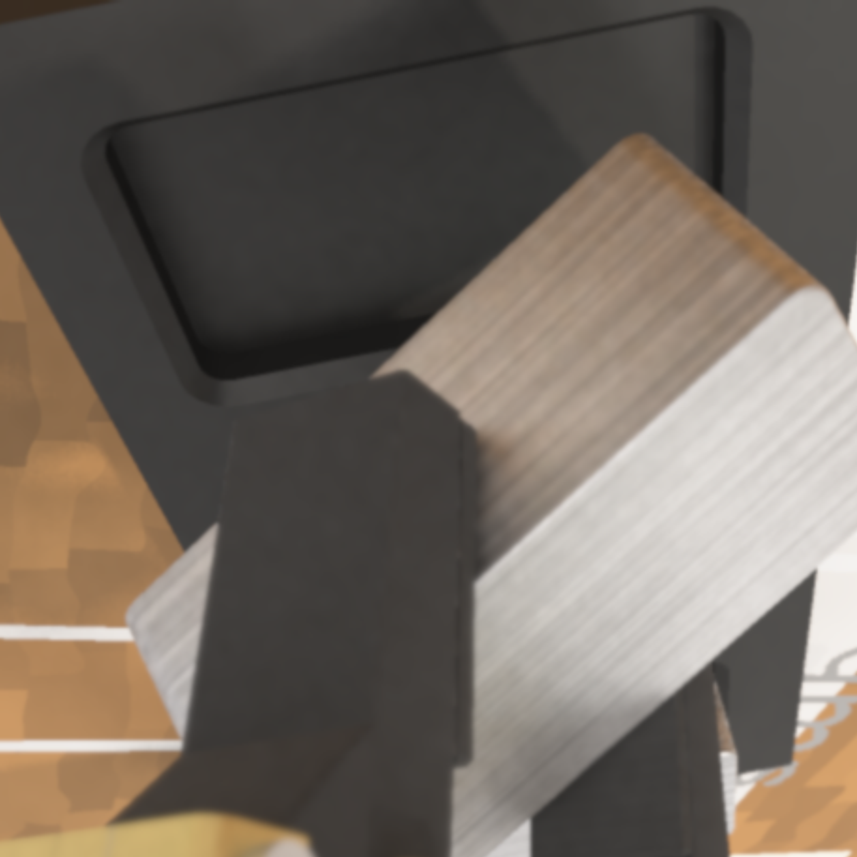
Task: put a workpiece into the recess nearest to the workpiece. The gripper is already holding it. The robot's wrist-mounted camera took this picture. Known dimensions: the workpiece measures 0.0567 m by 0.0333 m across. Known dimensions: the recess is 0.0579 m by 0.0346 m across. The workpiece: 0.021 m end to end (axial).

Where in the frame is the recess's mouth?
(442, 229)

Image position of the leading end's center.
(472, 462)

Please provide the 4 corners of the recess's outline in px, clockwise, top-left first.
(93, 146), (732, 20), (725, 296), (207, 399)

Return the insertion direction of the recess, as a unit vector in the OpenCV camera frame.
[-0.16, -0.79, 0.60]

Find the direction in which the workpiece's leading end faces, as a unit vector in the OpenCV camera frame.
[-0.50, -0.65, 0.58]

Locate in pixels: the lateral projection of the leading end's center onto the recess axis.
(485, 451)

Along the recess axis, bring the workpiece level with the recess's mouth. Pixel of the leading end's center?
(431, 240)

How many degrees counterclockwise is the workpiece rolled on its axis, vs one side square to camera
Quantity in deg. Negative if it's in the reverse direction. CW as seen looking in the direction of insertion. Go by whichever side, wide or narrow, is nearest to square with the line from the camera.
9

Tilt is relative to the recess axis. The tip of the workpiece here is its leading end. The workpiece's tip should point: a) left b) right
b

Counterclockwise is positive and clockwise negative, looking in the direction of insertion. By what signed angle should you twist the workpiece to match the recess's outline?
-24°

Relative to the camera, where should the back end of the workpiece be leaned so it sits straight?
Away from the camera

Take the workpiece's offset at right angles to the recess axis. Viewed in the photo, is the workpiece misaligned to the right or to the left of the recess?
Left

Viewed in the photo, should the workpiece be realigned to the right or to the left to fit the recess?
Right

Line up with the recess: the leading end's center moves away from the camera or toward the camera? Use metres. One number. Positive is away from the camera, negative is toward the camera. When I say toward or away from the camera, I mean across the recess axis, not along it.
-0.001
